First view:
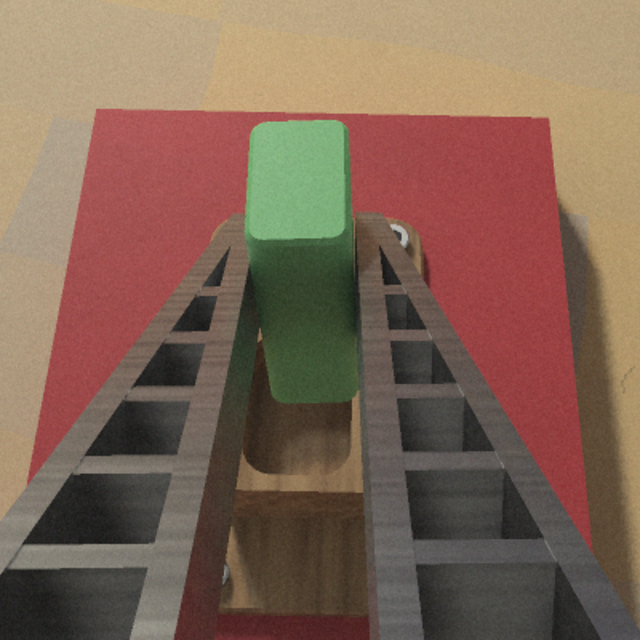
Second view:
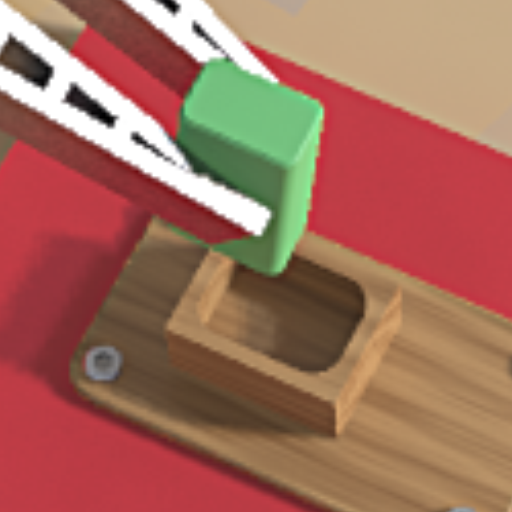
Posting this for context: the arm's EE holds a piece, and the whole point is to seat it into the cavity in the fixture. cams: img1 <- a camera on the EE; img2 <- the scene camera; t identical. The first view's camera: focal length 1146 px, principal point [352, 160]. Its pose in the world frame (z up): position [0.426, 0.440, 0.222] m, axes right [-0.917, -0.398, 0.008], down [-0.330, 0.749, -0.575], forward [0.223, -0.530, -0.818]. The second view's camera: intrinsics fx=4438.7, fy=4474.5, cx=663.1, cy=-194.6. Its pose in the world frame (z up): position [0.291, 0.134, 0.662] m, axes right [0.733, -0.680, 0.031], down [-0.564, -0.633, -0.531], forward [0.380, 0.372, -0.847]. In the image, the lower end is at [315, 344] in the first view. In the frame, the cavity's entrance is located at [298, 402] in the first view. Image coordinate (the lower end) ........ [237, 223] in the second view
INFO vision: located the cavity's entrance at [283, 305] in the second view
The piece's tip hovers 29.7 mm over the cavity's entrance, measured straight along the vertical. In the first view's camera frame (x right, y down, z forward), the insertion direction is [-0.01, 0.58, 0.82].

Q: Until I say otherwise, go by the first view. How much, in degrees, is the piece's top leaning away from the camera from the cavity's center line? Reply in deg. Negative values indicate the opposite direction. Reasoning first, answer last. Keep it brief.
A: Lower end at [315, 344]
30 mm back along its center line: [301, 206]
If it were straight, that would be at [310, 227]
The difference has a component of 22.6 px farther from the camera
At about 7.38 px/mm, that's 22.6 / 7.38 = 3.1 mm
Its top leans asin(3.1 / 30) = 6° that way, so its lower end points closer to the camera
So: 6

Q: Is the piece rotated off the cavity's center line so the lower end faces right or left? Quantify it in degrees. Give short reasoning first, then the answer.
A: Lower end at [315, 344]
30 mm back along its center line: [301, 206]
If it were straight, that would be at [310, 227]
The difference has a component of 7.9 px left
At about 8.73 px/mm, that's 7.9 / 8.73 = 0.9 mm
Its top leans asin(0.9 / 30) = 2° that way, so its lower end points right
So: 2 degrees right

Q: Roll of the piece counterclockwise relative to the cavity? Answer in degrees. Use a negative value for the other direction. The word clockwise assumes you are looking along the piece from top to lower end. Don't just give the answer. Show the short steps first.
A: Across its lower end, its midline runs from [276, 345] to [353, 343]
Matched to the cavity, that would run from [277, 344] to [353, 344]
So it's rolled about 2° counterclockwise
So: 2

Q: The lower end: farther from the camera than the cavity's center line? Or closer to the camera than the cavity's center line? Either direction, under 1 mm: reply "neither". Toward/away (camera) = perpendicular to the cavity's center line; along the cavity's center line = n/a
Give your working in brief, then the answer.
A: The first view: lower end at [315, 344], cavity at [298, 402]
The second view: lower end at [237, 223], cavity at [283, 305]
Let g be the gap along the axis, d the offset away from the first view's camera, and s the offset to the right in the first view
s ≈ 2.9 mm
In the first view it looks 7.4 mm out along the axis: 0.4 g + 0.92 d - 0.02 s = 7.4
In the second view it looks 12.5 mm out along the axis: 0.44 g - 0.41 d - 0.8 s = 12.5
Solving: g = 29.3 mm, d = -4.7 mm
So: Closer
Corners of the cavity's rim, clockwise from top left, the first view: [250, 333], [353, 335], [350, 476], [239, 473]
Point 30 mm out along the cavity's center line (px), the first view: [292, 314]
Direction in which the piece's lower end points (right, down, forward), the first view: [0.03, 0.65, 0.76]
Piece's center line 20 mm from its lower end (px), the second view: [245, 160]
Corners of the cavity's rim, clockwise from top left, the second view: [239, 229], [378, 290], [327, 383], [187, 320]
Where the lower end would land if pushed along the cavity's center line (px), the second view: [247, 312]
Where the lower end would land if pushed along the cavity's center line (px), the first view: [318, 428]

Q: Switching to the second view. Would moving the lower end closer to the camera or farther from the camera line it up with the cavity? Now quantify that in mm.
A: 0.5 mm farther
